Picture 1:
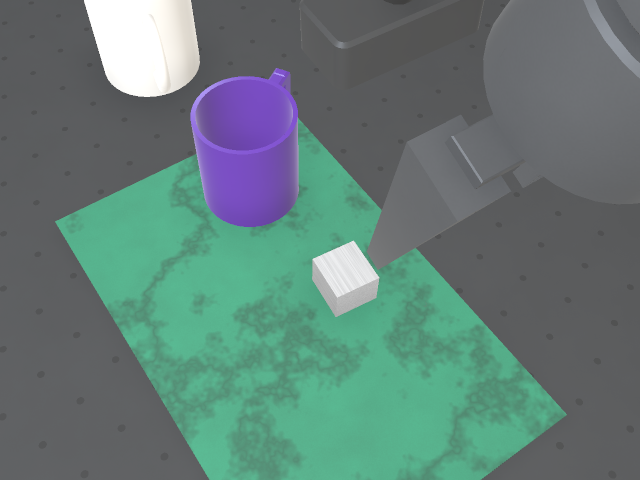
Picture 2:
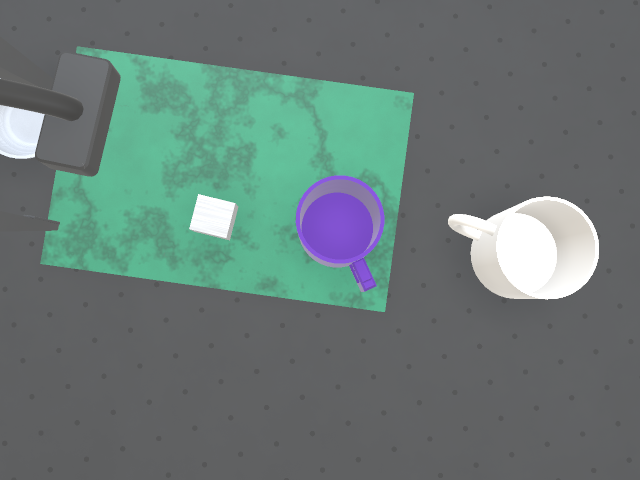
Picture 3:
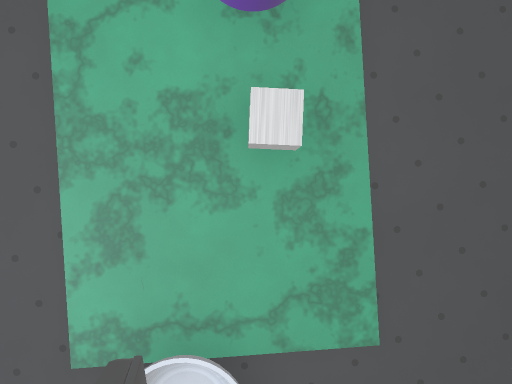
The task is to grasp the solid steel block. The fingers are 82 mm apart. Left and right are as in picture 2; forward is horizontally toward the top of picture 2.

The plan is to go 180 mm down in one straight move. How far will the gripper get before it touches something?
All the way
